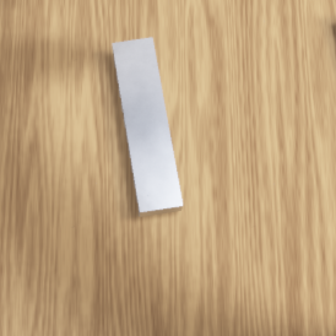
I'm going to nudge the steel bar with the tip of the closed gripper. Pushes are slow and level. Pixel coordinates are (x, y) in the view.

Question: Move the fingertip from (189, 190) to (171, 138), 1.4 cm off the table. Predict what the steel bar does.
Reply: It slides along with almost no turn.
